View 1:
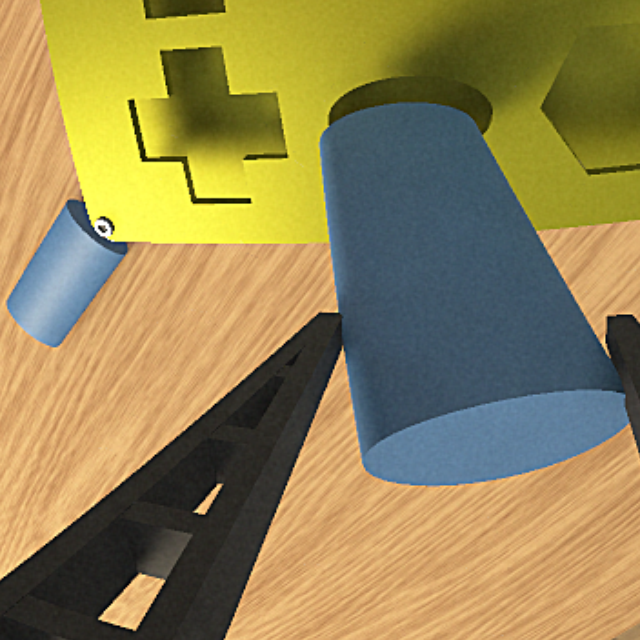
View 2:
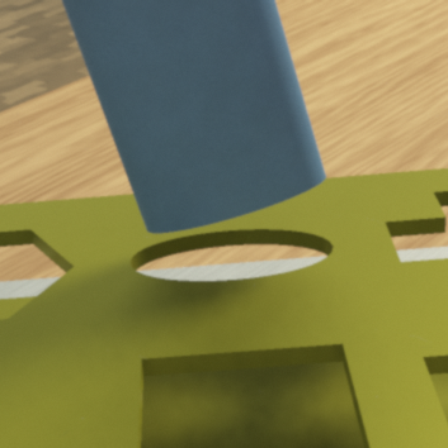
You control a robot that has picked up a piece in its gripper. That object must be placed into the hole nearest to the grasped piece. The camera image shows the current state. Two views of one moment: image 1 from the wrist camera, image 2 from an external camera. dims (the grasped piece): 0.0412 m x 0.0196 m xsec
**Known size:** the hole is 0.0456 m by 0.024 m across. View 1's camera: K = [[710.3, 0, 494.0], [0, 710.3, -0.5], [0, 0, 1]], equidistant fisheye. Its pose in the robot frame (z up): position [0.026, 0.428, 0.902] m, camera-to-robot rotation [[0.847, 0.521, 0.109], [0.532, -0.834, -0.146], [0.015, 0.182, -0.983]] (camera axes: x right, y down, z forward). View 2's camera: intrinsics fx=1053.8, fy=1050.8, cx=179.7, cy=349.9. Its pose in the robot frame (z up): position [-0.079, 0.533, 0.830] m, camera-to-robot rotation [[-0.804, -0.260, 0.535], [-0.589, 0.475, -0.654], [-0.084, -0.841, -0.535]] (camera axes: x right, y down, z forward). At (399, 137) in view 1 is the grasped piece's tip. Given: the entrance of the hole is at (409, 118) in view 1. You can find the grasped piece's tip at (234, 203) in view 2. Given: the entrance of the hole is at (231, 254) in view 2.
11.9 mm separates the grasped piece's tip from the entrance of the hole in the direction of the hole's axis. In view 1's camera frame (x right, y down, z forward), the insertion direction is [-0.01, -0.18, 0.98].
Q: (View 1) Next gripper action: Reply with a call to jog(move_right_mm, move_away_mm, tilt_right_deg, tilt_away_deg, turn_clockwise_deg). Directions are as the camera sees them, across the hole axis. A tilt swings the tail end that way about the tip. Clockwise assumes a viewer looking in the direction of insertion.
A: jog(1.1, -1.4, -16, -2, -5)

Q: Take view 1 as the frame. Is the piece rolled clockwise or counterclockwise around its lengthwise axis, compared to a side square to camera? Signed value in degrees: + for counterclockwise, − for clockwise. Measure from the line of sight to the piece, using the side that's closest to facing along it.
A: -13
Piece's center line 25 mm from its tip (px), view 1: (415, 187)
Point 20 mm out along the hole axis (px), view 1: (401, 146)
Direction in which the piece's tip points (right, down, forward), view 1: [-0.26, -0.28, 0.92]
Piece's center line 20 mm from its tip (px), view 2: (206, 117)
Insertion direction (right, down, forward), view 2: [0.08, 0.84, 0.53]
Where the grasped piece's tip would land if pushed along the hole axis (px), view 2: (237, 251)
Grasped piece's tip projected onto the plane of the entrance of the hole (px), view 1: (404, 121)

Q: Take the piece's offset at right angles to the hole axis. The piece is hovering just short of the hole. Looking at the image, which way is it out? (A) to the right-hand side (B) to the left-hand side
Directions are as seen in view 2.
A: A

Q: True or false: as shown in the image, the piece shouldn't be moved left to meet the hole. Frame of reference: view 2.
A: False

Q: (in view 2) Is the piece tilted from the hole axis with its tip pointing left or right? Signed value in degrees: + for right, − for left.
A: 14

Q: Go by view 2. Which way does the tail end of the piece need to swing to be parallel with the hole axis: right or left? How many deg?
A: 14° right
